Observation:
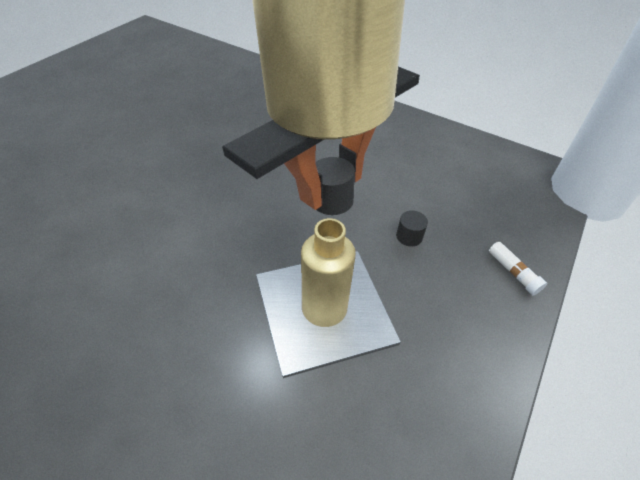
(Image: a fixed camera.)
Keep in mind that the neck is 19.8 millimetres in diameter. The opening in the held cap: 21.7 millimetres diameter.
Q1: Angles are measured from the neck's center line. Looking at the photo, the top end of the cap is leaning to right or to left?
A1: left
